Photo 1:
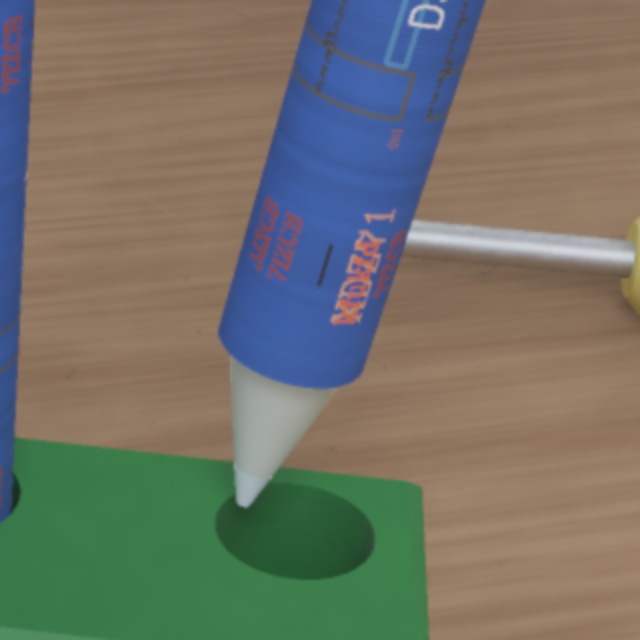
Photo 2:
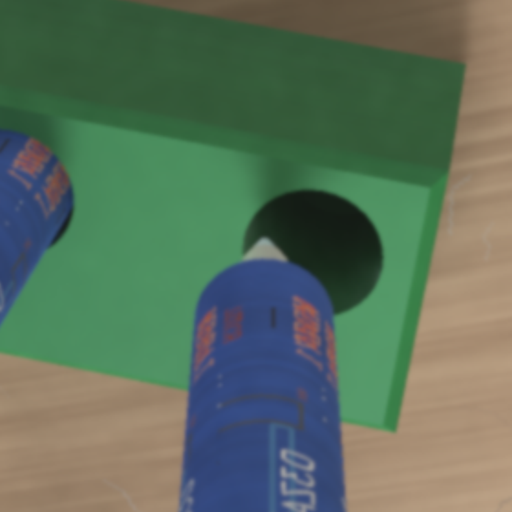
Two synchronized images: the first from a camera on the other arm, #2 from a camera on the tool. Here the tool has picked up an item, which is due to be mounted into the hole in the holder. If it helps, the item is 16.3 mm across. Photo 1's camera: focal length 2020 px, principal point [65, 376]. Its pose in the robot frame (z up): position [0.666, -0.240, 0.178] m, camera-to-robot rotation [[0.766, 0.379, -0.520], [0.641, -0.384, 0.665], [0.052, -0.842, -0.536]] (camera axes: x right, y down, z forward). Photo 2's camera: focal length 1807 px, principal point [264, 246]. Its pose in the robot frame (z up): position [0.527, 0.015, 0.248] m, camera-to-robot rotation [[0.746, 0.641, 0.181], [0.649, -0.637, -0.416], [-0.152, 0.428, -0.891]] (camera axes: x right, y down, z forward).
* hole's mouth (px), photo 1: [294, 529]
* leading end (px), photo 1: [243, 502]
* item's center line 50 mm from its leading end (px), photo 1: [365, 105]
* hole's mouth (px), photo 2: [312, 254]
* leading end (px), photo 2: [264, 244]
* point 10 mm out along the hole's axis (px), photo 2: [302, 289]
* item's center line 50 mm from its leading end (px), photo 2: [263, 452]
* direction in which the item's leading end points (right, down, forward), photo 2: [0.00, -0.43, 0.90]
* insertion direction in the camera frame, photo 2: [0.15, -0.43, 0.89]
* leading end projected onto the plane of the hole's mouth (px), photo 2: [267, 237]
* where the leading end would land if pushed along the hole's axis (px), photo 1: [241, 517]
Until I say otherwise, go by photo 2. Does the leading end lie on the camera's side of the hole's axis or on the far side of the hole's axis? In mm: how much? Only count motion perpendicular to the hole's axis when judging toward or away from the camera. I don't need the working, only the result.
camera's side, 0.4 mm
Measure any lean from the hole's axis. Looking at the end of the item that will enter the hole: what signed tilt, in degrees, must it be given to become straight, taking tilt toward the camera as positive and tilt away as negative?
3°
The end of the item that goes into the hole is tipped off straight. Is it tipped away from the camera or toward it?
away
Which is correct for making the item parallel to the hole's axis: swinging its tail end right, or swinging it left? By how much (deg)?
left, 8°
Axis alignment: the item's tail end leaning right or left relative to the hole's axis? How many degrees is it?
right, 8°
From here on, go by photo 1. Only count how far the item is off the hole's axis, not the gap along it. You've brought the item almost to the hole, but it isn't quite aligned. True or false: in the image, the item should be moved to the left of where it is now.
False
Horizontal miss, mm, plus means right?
-6.2 mm
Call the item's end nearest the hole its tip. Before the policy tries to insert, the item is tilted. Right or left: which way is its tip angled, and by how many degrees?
Left, 8 degrees
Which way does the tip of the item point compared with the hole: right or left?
Left
